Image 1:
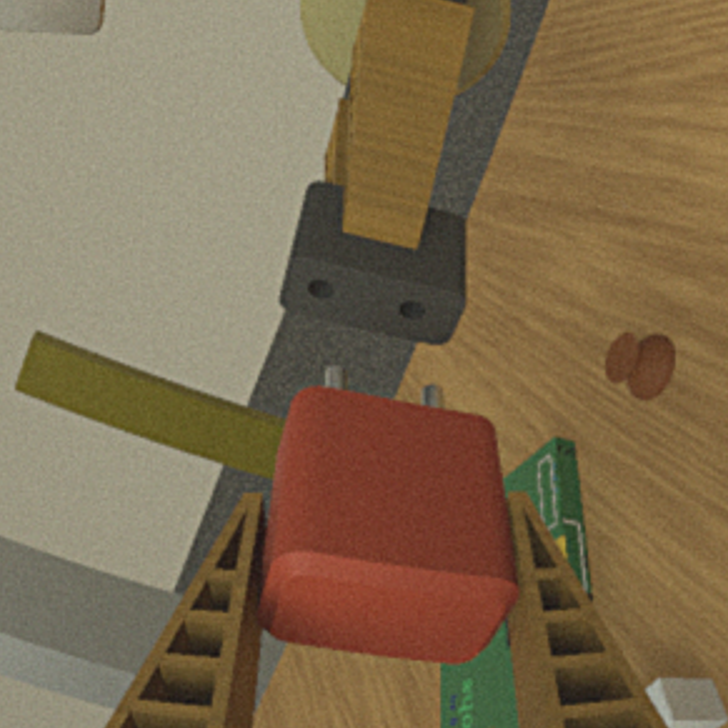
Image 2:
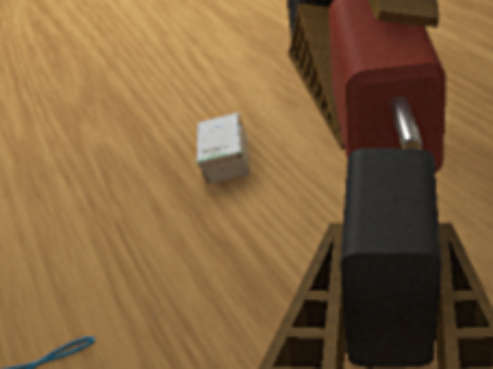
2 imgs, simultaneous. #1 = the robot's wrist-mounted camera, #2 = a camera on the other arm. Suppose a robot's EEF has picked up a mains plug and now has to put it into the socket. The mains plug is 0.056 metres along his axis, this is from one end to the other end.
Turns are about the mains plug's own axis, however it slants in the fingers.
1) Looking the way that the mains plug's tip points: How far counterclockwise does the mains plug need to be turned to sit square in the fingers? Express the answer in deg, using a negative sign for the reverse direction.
+15
